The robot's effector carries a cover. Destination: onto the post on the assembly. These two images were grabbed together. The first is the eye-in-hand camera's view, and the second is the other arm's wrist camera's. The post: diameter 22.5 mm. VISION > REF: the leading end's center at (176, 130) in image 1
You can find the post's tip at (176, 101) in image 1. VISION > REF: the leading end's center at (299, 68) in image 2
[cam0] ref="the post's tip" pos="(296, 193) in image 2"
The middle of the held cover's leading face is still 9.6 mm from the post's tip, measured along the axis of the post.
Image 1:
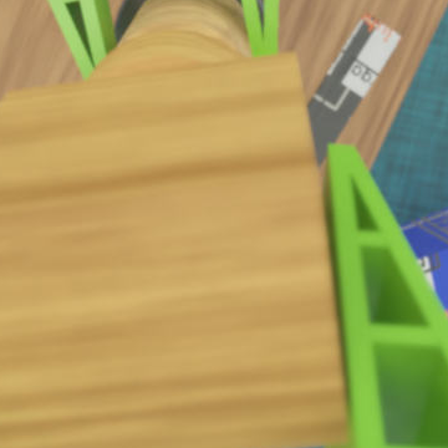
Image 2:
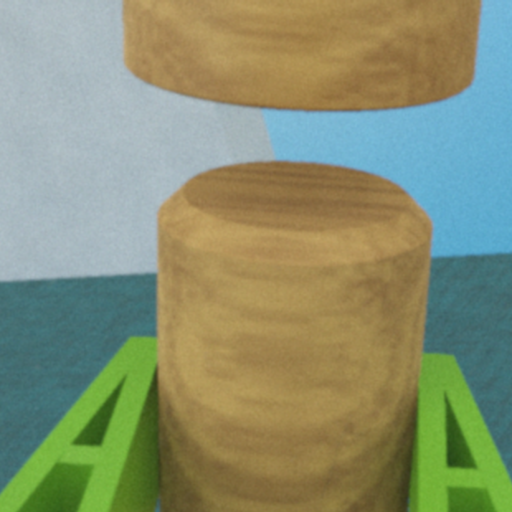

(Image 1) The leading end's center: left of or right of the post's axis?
right

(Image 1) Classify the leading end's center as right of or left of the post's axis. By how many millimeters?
right, 1.0 mm

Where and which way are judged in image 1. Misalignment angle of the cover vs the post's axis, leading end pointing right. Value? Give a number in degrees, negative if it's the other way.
0

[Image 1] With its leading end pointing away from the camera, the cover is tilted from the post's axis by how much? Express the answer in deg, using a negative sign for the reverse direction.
0

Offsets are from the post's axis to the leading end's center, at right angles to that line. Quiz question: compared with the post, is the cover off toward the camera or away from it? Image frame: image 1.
Away from it
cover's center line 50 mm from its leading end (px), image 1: (138, 283)
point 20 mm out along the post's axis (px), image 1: (165, 141)
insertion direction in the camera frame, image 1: [0.04, -0.36, 0.93]
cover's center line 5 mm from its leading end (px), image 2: (302, 3)
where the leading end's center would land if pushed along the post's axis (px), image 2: (294, 186)
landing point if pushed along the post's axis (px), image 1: (180, 112)
